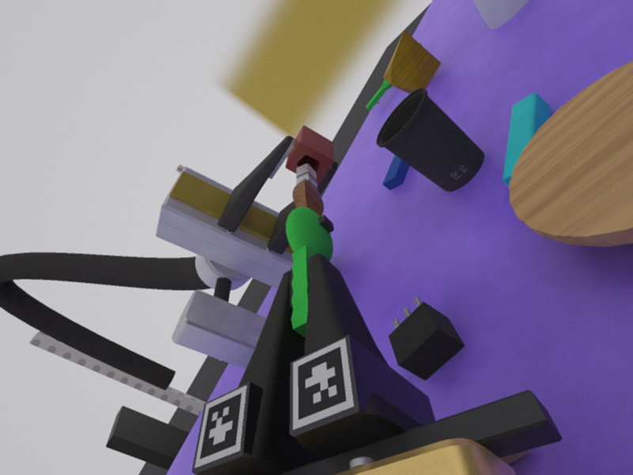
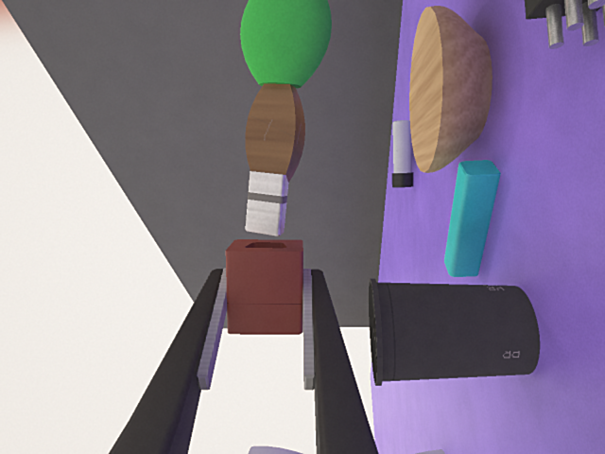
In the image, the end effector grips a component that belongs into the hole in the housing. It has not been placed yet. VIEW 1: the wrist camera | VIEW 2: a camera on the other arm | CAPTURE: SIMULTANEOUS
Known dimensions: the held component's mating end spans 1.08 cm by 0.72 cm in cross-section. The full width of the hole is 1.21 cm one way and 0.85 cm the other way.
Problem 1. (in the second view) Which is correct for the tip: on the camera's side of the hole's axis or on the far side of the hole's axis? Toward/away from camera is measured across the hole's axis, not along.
camera's side
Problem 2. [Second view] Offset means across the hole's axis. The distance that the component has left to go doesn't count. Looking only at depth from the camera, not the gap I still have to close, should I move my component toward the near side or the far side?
Toward the far side.
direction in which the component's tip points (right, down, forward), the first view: [-0.04, -0.64, 0.76]
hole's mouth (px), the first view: (309, 164)
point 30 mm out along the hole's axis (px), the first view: (305, 192)
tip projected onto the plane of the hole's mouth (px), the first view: (307, 167)
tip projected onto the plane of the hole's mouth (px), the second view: (266, 246)
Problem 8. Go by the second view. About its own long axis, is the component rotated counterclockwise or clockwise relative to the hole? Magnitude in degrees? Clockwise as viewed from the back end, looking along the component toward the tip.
21.8 degrees clockwise
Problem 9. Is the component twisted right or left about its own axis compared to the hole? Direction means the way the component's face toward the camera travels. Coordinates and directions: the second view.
left
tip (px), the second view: (266, 232)
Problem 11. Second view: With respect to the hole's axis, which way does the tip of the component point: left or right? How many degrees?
5.5 degrees left
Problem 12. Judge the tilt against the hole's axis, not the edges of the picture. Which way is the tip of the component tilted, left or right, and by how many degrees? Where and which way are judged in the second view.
Left, 5.5 degrees
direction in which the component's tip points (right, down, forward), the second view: [-0.10, 0.99, 0.13]
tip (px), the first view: (307, 171)
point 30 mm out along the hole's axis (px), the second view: (266, 141)
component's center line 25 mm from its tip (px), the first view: (308, 197)
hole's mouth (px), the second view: (266, 245)
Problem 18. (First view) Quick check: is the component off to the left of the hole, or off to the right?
It's off to the left.
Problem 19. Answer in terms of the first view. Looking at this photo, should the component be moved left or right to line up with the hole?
It should be moved right.
